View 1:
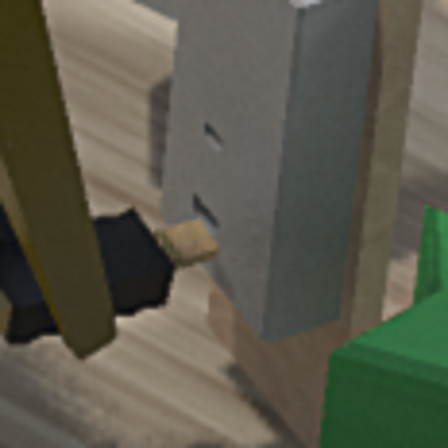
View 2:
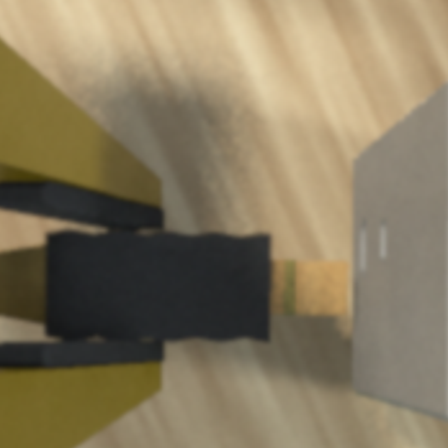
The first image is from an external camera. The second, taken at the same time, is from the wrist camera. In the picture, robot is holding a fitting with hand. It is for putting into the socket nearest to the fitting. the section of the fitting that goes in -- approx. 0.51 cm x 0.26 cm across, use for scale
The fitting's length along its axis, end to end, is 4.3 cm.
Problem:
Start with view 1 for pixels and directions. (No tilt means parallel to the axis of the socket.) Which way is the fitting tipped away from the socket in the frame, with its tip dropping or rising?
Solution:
dropping

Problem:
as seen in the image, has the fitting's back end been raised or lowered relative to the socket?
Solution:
it's been raised.

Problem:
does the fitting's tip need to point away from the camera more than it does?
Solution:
no

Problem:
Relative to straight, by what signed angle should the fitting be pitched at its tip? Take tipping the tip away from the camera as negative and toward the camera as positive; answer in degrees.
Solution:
+3°

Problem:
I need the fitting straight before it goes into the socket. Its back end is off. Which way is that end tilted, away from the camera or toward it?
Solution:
Toward the camera.

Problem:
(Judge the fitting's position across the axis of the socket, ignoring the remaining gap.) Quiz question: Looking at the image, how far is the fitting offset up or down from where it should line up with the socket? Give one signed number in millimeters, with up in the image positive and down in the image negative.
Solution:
-2.8 mm

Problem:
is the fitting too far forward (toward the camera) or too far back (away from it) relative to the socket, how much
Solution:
too far forward, 2.5 mm

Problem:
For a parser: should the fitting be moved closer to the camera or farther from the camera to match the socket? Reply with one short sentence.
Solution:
It should be moved farther from the camera.
